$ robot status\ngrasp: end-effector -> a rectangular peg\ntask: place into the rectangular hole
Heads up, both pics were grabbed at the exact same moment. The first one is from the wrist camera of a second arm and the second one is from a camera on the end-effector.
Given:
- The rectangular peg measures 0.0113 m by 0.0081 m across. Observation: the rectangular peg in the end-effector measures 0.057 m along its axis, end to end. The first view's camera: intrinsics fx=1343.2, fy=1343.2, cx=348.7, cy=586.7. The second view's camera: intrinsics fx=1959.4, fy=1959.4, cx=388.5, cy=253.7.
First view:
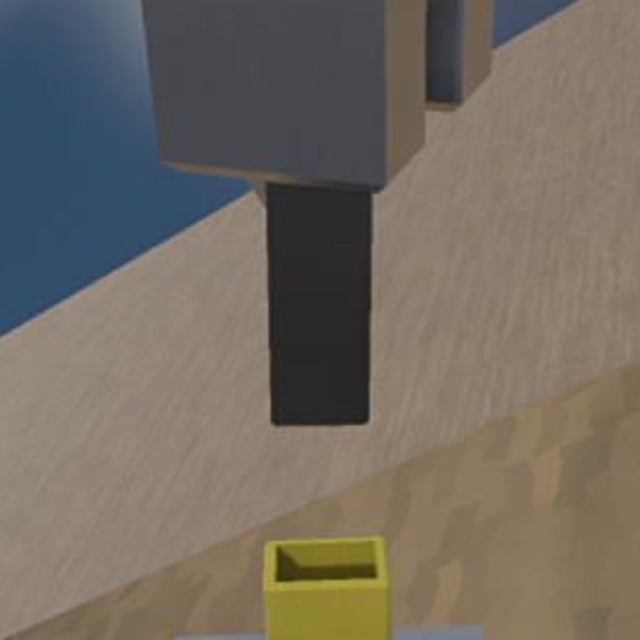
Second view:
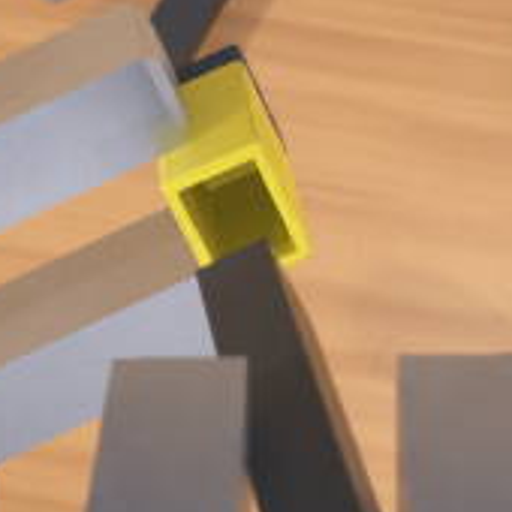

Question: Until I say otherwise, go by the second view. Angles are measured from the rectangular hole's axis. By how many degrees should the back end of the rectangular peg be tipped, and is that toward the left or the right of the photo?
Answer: 3°, toward the left.
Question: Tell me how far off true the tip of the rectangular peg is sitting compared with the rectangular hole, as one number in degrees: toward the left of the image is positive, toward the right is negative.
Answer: 3°
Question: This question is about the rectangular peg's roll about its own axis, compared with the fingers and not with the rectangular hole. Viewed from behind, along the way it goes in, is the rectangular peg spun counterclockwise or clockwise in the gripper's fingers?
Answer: counterclockwise
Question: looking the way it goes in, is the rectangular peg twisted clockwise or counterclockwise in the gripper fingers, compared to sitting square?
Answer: counterclockwise
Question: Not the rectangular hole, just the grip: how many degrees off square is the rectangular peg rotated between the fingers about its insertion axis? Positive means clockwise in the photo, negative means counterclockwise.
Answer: -24°
